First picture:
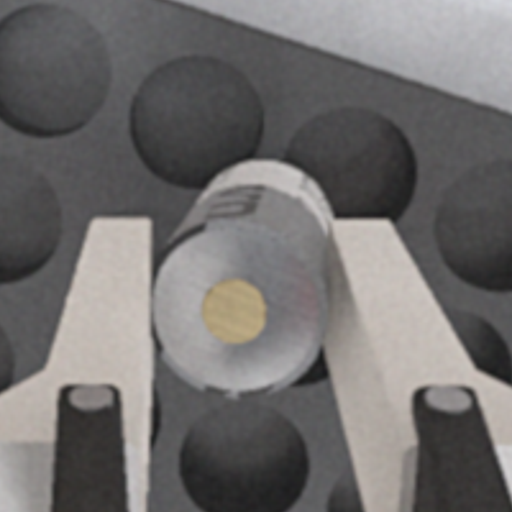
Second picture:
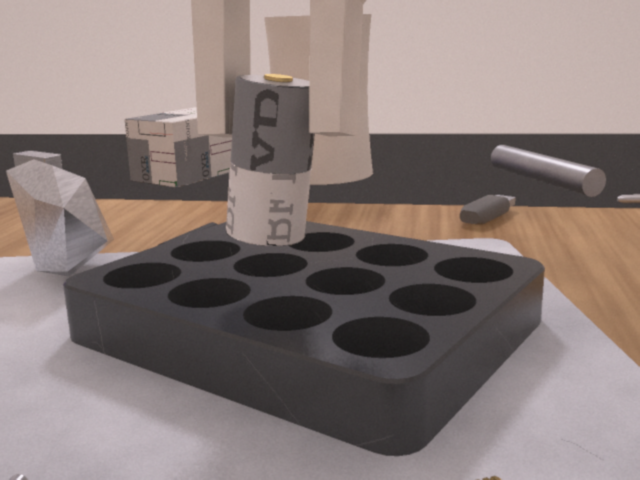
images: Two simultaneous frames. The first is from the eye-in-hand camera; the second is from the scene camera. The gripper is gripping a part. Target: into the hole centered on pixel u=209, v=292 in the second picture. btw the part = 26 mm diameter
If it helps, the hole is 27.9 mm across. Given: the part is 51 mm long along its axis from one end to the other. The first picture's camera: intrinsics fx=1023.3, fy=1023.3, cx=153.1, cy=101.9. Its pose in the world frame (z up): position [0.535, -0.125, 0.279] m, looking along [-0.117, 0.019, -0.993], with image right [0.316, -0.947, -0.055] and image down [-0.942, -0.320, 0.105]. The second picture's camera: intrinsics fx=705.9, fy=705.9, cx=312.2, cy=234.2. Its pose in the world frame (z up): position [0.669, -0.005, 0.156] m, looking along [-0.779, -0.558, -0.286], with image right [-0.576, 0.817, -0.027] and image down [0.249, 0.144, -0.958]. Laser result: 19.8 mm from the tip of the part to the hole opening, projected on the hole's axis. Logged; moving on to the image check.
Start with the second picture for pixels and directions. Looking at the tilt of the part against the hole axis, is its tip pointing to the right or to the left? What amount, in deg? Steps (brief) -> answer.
Tip at (265, 233)
50 mm back along its center line: (278, 80)
If it were straight, that would be at (257, 78)
The difference has a component of 19.8 px to the right
At about 3.23 px/mm, that's 19.8 / 3.23 = 6.1 mm
Its rear end leans asin(6.1 / 50) = 7° that way, so its tip points to the left
Answer: 7 deg left

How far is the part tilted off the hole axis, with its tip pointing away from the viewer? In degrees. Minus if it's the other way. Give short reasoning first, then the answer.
If it were straight, the part would be seen about 74° from end-on
It's seen about 71° from end-on
Its rear end leans 74 - 71 = 3° toward the viewer, so its tip points away from the viewer
Answer: 3

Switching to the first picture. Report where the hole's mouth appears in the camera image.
(349, 174)

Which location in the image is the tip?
(263, 228)

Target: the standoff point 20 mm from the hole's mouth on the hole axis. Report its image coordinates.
(363, 193)

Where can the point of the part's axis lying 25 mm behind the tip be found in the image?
(250, 263)

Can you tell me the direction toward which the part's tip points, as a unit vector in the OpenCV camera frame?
[0.19, -0.11, 0.98]

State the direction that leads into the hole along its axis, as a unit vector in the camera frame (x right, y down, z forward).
[0.06, -0.11, 0.99]

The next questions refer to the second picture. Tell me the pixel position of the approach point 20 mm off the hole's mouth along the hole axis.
(205, 235)

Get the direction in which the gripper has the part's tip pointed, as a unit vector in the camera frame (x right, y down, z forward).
[-0.10, 0.94, 0.32]

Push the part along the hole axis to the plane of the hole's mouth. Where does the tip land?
(268, 289)

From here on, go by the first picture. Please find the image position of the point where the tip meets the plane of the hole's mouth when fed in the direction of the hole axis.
(258, 206)
